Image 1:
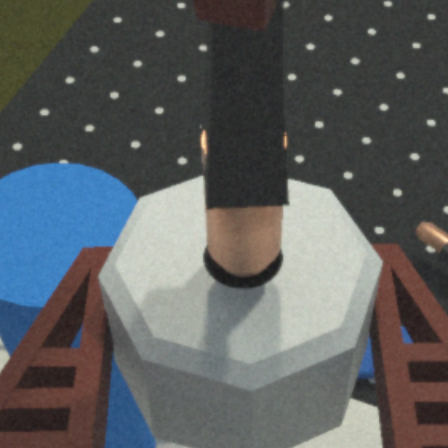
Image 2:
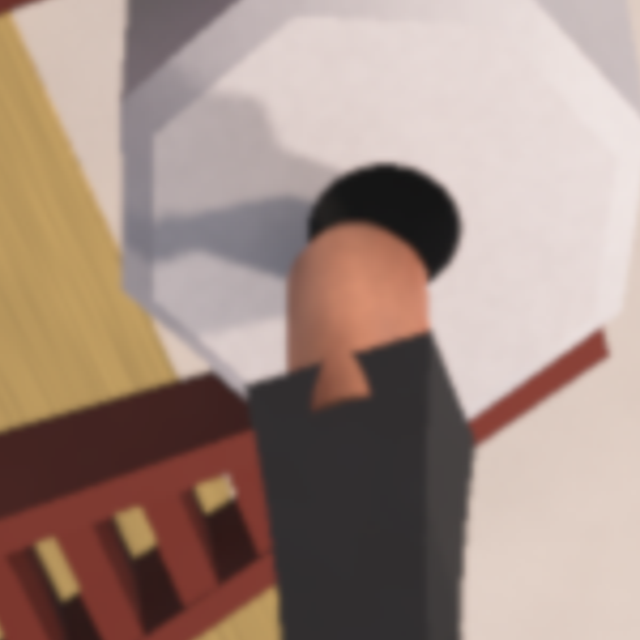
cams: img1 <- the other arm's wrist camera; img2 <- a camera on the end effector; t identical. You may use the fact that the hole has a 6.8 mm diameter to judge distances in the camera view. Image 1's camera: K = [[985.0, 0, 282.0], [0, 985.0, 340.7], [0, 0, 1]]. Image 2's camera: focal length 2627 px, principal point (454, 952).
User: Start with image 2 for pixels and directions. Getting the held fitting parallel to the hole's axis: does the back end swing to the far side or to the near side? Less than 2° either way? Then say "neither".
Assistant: neither

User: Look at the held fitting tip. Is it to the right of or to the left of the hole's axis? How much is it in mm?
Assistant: Left, 1.4 mm

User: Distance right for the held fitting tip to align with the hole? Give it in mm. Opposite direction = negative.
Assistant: 1.4
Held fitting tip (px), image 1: (244, 258)
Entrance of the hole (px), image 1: (243, 257)
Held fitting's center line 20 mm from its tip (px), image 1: (244, 87)
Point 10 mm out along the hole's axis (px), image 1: (243, 182)
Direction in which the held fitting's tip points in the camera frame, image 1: [-0.03, 0.56, 0.83]
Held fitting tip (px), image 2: (355, 261)
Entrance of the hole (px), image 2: (384, 231)
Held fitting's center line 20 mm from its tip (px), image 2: (366, 535)
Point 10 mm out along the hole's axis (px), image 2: (391, 358)
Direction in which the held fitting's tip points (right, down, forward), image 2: [-0.05, -0.75, 0.66]
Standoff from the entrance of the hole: 1.7 mm
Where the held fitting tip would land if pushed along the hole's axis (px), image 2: (354, 240)
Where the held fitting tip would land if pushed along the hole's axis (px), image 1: (244, 269)

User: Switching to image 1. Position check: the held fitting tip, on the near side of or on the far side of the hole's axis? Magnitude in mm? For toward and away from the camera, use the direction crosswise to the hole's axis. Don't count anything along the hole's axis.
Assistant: Near side, 1.5 mm

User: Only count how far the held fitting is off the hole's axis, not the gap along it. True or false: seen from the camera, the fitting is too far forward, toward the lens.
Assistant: True
